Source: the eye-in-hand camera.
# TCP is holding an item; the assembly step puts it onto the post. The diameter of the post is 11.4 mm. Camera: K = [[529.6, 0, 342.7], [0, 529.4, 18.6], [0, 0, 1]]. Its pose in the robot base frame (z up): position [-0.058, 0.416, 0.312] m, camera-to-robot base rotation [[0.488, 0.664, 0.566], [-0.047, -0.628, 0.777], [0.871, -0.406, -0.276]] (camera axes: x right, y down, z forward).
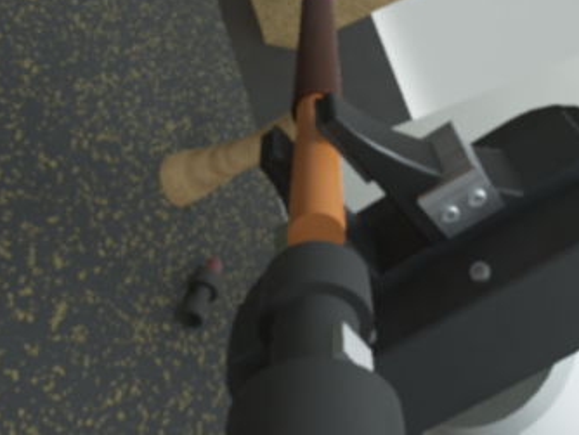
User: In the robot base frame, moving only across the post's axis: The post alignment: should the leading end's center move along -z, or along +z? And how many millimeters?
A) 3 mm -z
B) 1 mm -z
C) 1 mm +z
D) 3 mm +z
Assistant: C

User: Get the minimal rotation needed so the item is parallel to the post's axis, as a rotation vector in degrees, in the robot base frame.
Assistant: [0, 0, 0]

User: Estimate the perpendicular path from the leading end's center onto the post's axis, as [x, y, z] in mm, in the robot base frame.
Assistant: [-1.4, 0.6, 0.9]

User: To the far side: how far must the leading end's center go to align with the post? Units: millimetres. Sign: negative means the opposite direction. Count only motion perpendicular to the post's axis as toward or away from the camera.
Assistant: -2

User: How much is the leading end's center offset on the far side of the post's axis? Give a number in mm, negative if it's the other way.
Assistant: 2
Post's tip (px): (316, 236)
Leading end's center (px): (316, 281)
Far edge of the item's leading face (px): (316, 321)
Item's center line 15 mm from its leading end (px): (315, 358)
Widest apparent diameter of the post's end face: 58 px
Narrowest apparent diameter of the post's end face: 47 px
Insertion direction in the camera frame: [-0.05, -0.32, 0.95]
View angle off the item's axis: 45°
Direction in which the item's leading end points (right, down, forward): [-0.04, -0.32, 0.95]

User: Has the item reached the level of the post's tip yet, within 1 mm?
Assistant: No
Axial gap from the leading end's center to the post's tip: 9 mm
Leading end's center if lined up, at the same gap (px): (316, 273)
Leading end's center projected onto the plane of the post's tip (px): (316, 244)
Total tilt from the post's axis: 0°
